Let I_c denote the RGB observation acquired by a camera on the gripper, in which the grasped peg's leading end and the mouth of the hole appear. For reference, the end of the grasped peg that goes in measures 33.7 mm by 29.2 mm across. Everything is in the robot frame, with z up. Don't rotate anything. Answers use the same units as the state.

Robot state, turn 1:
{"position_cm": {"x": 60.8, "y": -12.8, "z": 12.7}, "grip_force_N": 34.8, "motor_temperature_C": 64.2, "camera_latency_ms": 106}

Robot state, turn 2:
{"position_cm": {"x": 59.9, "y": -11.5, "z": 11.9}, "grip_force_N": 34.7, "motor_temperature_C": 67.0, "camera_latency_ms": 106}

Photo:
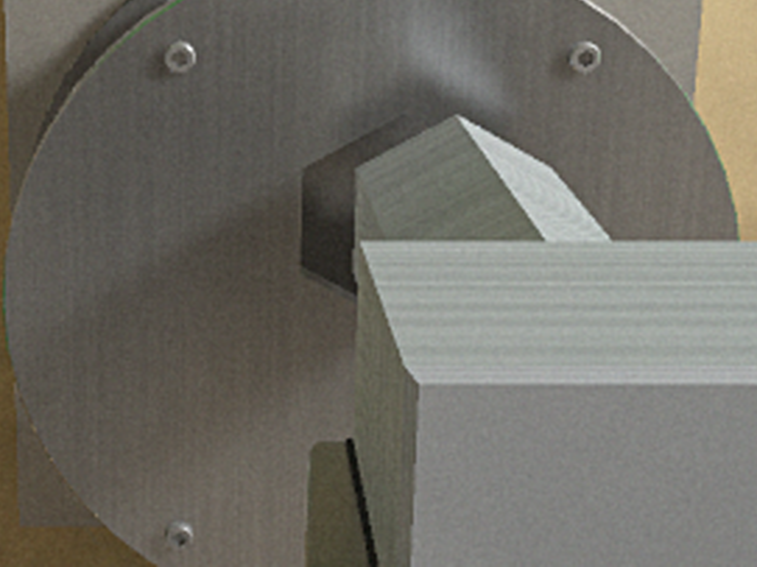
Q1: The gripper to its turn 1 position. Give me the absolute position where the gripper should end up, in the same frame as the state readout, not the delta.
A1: {"x": 60.8, "y": -12.8, "z": 12.7}
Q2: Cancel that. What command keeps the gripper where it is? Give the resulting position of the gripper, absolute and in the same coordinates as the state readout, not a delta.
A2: {"x": 59.9, "y": -11.5, "z": 11.9}
